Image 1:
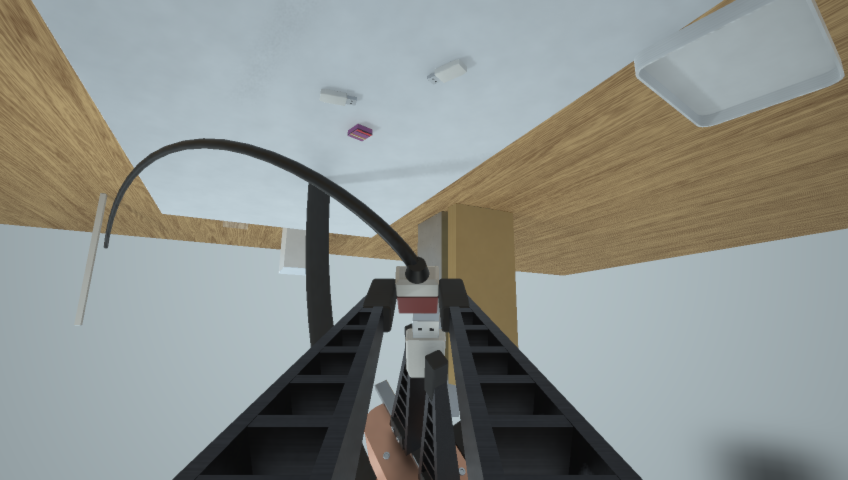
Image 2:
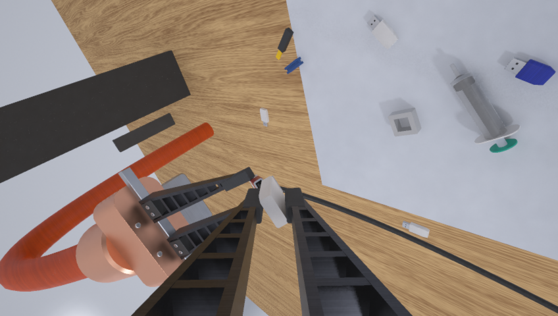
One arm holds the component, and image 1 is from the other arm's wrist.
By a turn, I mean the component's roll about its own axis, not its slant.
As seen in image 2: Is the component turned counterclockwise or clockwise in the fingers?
Counterclockwise
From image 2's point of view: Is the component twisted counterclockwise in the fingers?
Yes
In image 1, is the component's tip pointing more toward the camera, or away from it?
Toward
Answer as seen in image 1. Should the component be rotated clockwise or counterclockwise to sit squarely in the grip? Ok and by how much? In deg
Counterclockwise, 31 deg
